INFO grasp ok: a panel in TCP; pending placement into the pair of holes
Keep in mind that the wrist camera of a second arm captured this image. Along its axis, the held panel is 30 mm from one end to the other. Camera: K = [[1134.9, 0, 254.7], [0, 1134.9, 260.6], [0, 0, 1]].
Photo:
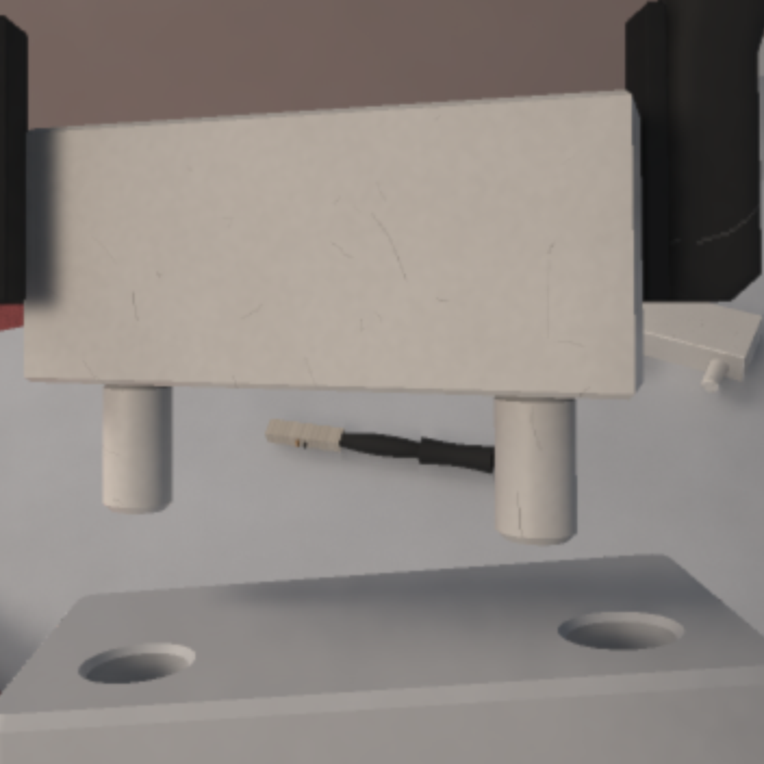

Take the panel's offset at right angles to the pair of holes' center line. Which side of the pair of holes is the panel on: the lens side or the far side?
the far side

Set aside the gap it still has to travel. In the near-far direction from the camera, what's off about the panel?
It's too far from the camera.

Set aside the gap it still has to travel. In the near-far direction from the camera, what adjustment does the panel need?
Move it nearer the camera.

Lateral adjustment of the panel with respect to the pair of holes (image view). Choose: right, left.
Right

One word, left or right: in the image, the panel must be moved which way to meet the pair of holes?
right

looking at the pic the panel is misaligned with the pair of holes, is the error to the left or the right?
to the left

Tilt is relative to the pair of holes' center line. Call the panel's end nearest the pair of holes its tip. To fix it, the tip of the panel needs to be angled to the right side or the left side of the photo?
It needs to be angled to the right side.

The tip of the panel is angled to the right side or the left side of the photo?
It is angled to the left side.
